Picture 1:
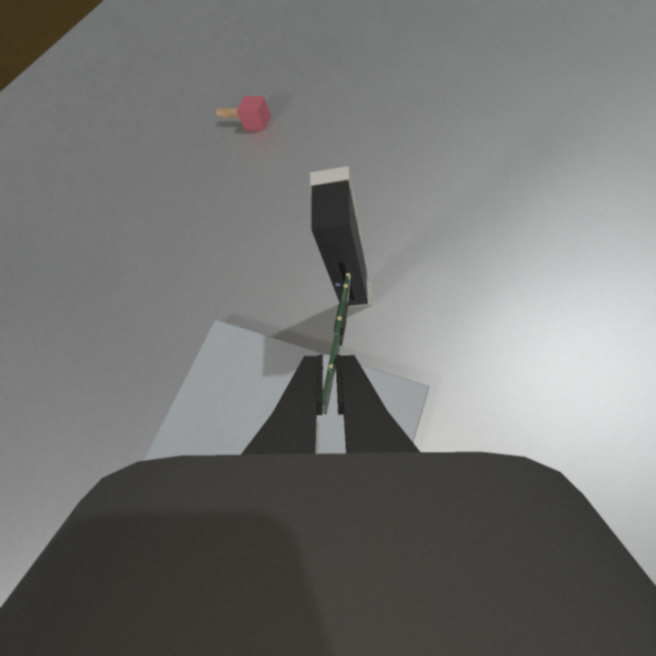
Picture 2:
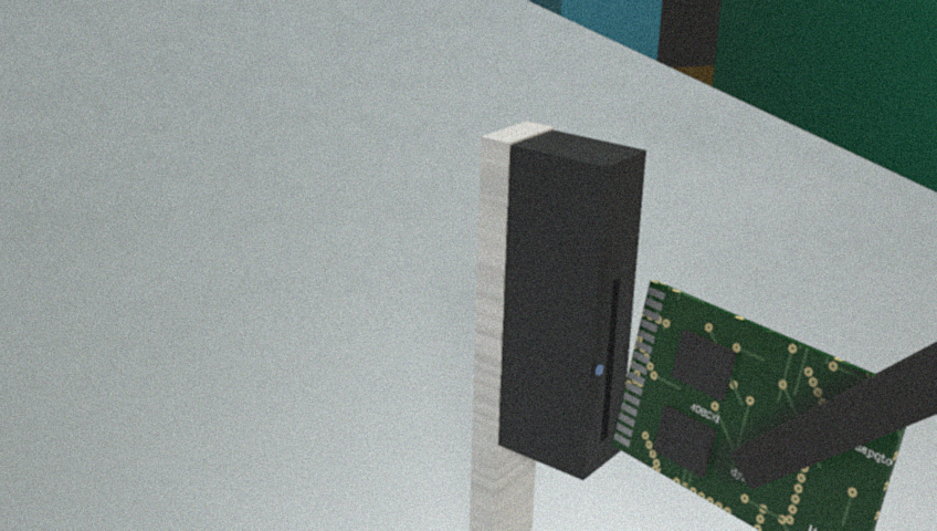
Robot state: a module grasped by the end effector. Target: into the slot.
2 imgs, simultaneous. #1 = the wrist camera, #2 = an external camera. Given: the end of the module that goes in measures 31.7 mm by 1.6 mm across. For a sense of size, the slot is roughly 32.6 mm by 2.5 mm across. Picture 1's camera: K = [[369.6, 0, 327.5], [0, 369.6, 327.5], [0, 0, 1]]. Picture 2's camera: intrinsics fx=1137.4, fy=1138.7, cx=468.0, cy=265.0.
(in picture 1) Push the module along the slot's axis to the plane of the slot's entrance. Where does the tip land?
(346, 281)

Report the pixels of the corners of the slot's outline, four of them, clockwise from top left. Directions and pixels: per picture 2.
(613, 281), (620, 276), (607, 437), (600, 442)

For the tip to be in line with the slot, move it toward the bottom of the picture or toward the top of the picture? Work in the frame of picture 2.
Down

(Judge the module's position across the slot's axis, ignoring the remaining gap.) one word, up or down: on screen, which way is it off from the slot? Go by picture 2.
up

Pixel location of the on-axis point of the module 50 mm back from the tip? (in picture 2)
(883, 490)

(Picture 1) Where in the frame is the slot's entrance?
(347, 283)

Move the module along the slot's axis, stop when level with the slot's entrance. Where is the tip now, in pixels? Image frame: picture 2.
(610, 356)

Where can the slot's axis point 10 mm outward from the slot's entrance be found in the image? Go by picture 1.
(347, 303)

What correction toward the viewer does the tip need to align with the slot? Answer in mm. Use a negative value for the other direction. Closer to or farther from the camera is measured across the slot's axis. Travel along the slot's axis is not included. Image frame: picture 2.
-0.5

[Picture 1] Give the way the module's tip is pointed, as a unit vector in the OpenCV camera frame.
[0.19, -0.92, 0.34]

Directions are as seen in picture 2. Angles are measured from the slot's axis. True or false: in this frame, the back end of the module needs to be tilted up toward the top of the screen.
True

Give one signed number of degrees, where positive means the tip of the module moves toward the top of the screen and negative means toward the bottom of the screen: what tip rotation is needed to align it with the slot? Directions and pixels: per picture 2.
-7

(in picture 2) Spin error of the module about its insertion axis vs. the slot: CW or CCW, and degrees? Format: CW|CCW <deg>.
CW 11

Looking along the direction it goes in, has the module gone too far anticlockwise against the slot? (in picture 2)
No

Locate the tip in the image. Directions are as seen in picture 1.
(347, 291)

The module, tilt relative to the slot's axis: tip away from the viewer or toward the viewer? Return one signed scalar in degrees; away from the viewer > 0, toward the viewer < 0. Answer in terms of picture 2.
10

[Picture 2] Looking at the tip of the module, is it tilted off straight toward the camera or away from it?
Away

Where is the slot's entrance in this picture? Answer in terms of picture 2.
(610, 361)

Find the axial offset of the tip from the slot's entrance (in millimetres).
4.5 mm

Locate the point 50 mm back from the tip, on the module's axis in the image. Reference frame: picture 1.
(324, 408)

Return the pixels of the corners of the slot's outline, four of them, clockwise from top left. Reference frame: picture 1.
(337, 262), (344, 262), (355, 299), (349, 300)

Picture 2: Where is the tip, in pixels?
(632, 363)
